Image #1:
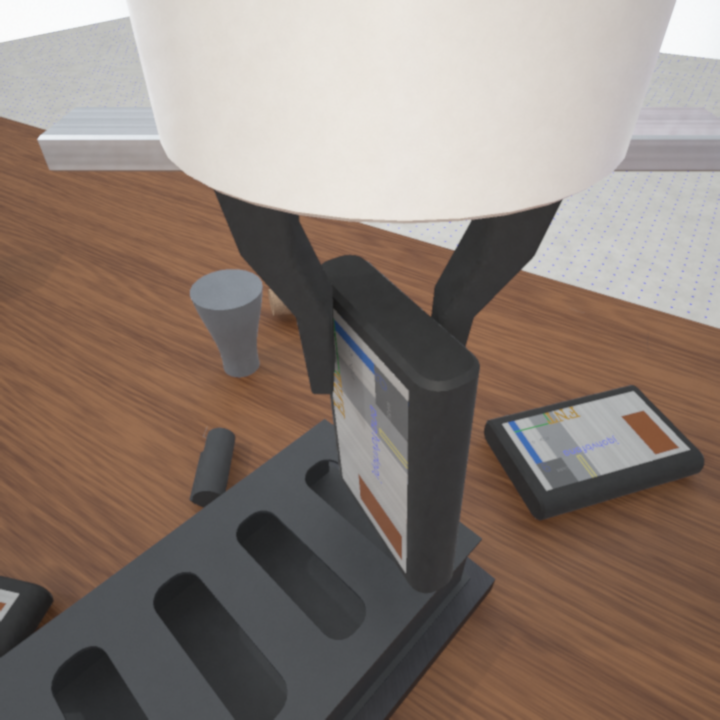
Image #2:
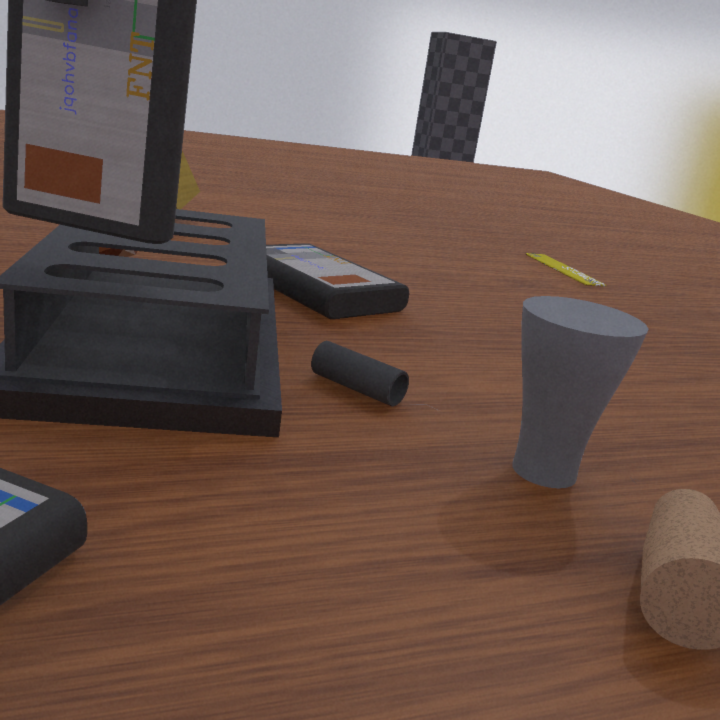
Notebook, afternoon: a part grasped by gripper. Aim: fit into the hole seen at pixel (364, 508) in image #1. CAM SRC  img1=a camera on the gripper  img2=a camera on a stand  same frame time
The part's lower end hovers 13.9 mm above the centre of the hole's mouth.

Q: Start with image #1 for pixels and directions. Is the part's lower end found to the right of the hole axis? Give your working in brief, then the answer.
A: Tip at [391, 520], hole at [364, 508]
Gap along the axis ≈ 13.9 mm
Pushed straight in, it lands at [390, 542]
Its miss has a component of 27.4 px right
Scale that way ≈ 2.88 px/mm
Offset = 27.4 / 2.88 = 9.5 mm
So: yes
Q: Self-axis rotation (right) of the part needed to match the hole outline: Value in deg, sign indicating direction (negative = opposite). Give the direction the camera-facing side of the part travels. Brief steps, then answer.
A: Across its tip, its midline runs from [376, 528] to [407, 511]
Matched to the hole, that would run from [379, 532] to [403, 508]
So it's rolled about 17° left
So: 17
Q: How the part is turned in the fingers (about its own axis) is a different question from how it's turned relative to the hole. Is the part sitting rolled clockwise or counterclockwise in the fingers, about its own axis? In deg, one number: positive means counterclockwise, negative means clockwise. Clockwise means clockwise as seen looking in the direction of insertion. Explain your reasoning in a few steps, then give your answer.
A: Across its tip, its midline runs from [376, 528] to [407, 511]
Square in the fingers, that would run from [373, 520] to [410, 519]
So it's rolled about 29° counterclockwise
So: 29
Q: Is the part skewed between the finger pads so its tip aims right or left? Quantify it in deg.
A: 3 degrees right
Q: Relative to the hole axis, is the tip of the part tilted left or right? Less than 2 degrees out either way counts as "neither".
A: right
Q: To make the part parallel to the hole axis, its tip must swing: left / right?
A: left
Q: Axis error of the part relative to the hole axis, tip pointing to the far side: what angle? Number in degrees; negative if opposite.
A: 0
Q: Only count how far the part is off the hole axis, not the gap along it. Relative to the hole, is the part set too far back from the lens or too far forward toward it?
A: Too far forward toward the lens, 12.5 mm.
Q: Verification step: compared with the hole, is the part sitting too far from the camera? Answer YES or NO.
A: NO
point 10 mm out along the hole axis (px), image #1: [364, 492]
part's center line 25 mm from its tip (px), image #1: [390, 472]
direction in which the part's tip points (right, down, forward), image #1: [0.05, 0.75, 0.66]
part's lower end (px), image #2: [88, 226]
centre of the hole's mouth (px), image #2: [136, 277]
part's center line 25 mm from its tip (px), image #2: [93, 143]
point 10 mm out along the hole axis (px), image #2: [137, 246]
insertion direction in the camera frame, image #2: [-0.14, 0.93, 0.35]
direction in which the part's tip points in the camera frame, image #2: [-0.18, 0.93, 0.32]
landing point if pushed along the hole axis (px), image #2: [87, 269]
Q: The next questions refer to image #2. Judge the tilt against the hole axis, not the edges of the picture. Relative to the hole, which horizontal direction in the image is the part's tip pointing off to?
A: Left
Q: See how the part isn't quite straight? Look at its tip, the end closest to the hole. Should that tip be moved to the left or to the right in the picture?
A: Right
